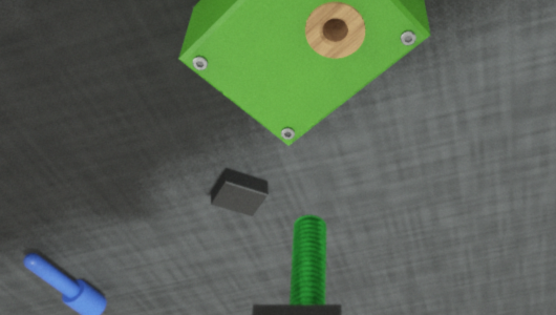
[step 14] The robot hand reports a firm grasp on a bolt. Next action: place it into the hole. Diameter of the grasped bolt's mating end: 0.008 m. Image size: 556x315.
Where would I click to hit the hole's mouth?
[335, 31]
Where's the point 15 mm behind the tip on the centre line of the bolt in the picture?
[308, 273]
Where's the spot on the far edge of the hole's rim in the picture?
[334, 43]
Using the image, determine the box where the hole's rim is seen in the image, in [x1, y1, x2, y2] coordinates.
[322, 19, 348, 43]
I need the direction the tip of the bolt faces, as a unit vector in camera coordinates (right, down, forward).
[0.00, -0.73, 0.68]
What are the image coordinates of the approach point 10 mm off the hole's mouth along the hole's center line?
[335, 47]
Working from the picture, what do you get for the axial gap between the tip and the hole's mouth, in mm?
89.8
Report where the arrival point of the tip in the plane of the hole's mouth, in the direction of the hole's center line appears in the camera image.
[317, 30]
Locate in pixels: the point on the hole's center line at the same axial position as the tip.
[335, 227]
